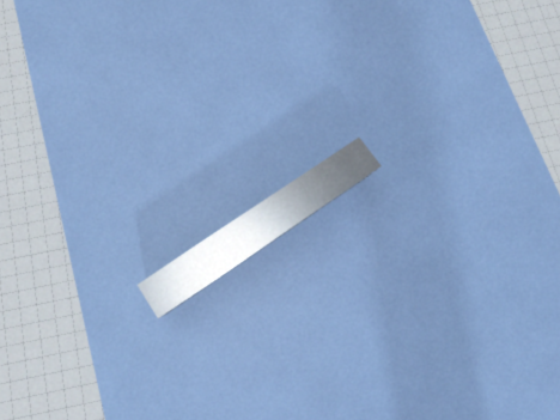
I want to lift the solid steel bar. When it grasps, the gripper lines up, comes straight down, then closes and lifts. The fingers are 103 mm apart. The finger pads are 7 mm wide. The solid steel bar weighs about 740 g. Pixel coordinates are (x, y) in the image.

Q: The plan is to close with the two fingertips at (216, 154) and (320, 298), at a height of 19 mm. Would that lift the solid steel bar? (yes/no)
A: yes
